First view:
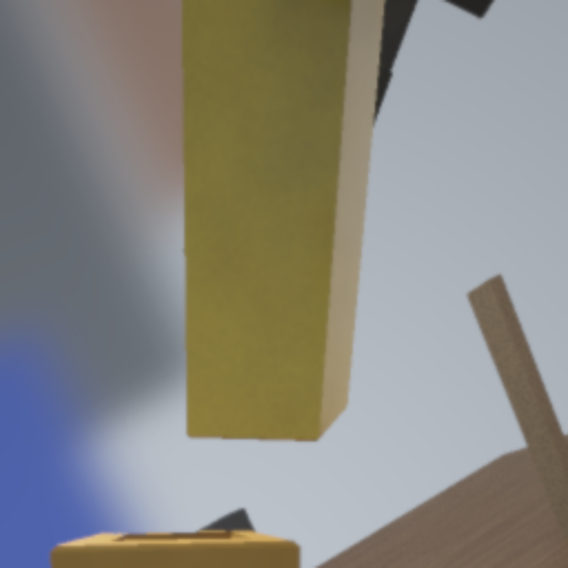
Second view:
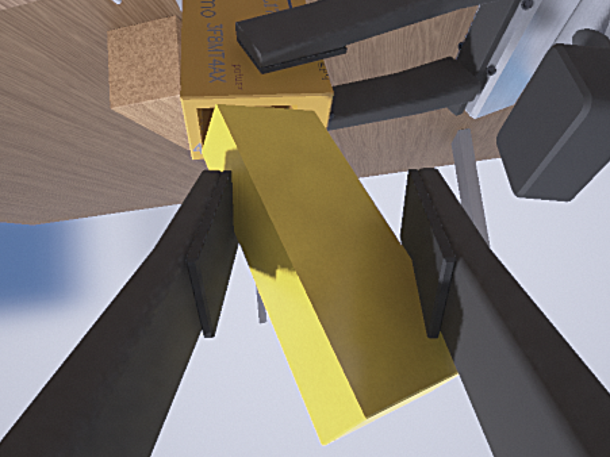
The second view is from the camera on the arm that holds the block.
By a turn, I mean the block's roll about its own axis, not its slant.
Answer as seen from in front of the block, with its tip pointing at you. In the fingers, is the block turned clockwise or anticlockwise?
anticlockwise

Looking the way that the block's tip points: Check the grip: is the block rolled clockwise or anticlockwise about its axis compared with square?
clockwise

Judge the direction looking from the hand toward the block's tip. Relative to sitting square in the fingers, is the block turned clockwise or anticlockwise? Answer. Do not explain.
clockwise
